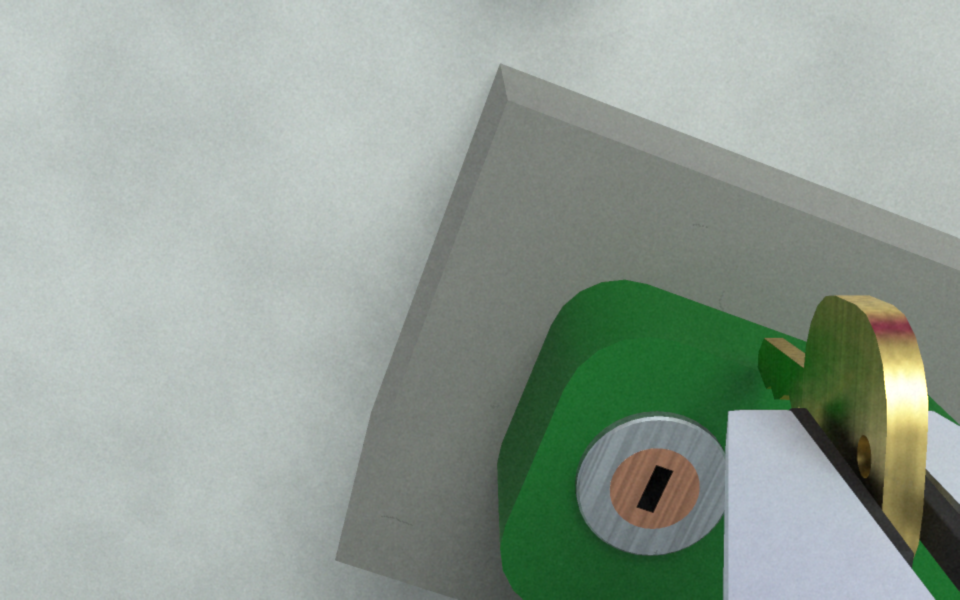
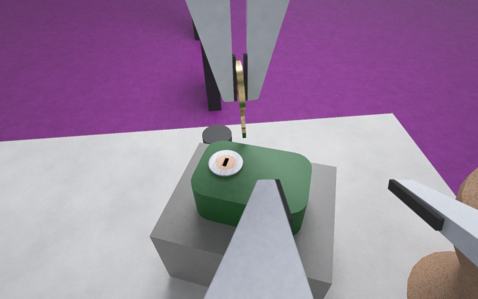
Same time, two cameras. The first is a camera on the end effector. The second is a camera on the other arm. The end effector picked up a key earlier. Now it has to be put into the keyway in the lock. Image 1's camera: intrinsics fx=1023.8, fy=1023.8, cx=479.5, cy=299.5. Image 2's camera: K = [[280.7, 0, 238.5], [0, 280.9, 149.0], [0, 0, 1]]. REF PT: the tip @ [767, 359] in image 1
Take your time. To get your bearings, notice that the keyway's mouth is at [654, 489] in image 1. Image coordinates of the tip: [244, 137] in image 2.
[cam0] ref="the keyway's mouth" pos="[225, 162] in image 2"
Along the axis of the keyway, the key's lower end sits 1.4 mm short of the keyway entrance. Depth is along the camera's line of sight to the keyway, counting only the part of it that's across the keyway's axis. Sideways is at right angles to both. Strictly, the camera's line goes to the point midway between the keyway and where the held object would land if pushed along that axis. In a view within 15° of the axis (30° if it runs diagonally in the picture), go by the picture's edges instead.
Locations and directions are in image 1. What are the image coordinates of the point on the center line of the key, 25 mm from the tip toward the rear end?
[818, 402]
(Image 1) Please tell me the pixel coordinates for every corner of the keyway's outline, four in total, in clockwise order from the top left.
[656, 464], [673, 470], [653, 513], [635, 507]
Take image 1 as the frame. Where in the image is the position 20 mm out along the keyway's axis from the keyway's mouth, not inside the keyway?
[680, 564]
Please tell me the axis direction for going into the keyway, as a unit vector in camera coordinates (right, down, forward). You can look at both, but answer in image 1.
[0.00, -0.31, 0.95]
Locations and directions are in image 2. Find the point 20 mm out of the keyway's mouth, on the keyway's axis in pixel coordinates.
[223, 139]
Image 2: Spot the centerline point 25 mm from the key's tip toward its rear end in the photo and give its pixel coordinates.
[241, 104]
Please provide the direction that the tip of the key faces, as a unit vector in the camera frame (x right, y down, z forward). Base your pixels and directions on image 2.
[0.08, 0.81, 0.57]
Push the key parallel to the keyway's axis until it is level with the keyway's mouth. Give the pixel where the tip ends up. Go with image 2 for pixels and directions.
[244, 138]
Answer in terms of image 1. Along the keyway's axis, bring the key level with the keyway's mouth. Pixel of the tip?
[764, 356]
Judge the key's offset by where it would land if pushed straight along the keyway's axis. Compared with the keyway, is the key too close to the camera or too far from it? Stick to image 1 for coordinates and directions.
Too close
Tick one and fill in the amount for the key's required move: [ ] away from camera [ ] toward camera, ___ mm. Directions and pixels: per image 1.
Away from camera, 11.8 mm
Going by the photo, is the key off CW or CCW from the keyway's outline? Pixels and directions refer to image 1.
It's off 20.4° CCW.
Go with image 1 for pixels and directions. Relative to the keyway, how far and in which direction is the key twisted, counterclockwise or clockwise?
It's twisted 20.4° counterclockwise.
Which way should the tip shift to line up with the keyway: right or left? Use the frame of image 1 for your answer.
left
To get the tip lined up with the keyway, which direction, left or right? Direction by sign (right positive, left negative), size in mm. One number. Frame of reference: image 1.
-22.4
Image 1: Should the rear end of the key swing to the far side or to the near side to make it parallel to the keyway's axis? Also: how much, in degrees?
10.1° to the far side
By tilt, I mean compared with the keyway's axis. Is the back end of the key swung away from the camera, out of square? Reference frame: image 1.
No
